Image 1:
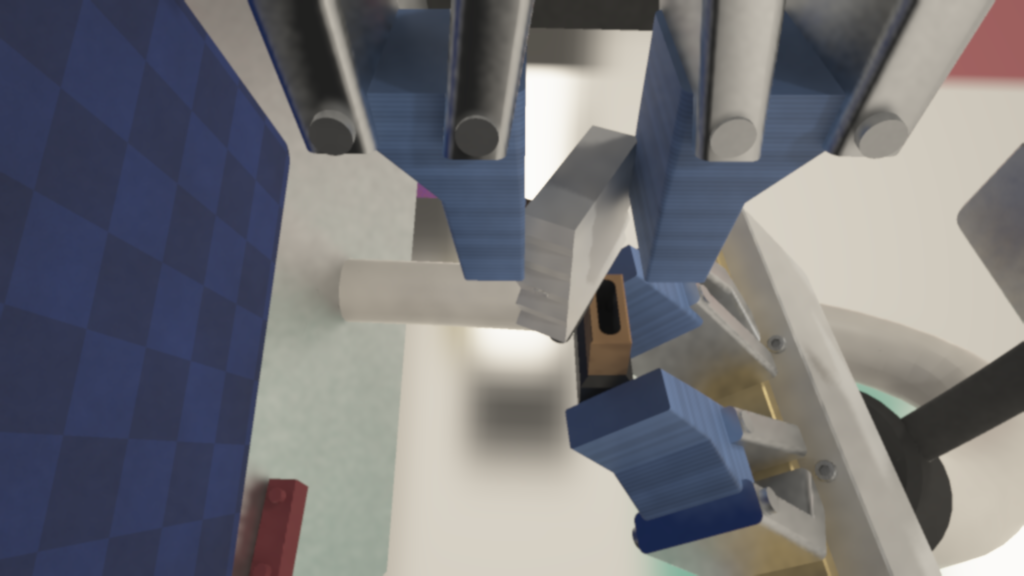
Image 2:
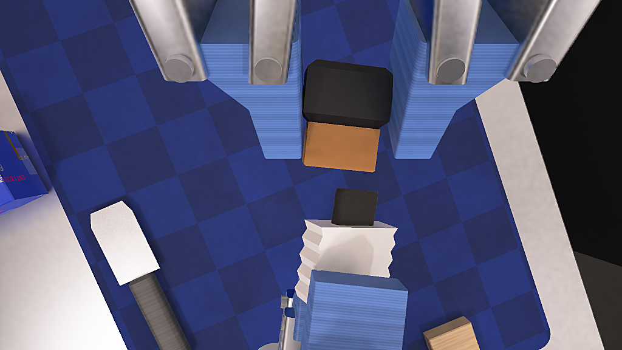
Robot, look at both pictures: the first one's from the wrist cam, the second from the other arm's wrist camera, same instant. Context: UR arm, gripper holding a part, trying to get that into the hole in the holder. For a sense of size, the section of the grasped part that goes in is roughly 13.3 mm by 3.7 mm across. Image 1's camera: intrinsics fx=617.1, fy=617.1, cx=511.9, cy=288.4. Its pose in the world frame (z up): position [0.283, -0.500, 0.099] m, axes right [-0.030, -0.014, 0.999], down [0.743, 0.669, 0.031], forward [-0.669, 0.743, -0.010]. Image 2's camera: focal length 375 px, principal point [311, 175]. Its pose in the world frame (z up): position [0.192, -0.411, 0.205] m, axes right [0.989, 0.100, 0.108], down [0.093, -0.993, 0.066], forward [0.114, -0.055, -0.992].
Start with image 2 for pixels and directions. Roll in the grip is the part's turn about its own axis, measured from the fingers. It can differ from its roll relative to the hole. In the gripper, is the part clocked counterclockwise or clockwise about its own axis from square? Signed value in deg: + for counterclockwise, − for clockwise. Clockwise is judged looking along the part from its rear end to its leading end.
-26
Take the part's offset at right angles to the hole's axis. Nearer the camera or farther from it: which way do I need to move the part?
Nearer the camera.
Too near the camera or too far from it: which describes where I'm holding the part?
Too far from it.
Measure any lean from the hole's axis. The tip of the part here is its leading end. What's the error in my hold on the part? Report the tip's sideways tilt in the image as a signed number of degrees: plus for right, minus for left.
2°
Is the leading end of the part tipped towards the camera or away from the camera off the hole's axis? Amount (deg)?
away, 2°
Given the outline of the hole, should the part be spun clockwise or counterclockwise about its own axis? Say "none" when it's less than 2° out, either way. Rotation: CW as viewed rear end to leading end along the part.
counterclockwise
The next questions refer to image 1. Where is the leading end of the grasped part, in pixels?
[571, 316]
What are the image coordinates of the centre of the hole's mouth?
[607, 306]
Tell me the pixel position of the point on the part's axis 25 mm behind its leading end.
[582, 198]
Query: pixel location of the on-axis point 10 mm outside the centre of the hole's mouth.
[611, 268]
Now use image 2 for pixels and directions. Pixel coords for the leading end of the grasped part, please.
[357, 190]
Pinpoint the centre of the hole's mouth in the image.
[337, 167]
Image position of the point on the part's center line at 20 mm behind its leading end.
[346, 263]
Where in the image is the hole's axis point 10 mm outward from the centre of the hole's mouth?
[332, 208]
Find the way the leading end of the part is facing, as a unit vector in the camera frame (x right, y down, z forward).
[0.14, -0.99, -0.07]
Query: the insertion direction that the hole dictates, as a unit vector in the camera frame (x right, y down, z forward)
[0.11, -0.99, -0.11]
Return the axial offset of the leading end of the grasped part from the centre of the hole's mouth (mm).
6.0 mm
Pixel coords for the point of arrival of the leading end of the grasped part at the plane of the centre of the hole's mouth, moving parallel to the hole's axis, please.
[360, 167]
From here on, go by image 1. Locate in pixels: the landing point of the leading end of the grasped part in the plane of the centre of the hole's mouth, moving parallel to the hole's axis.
[570, 338]
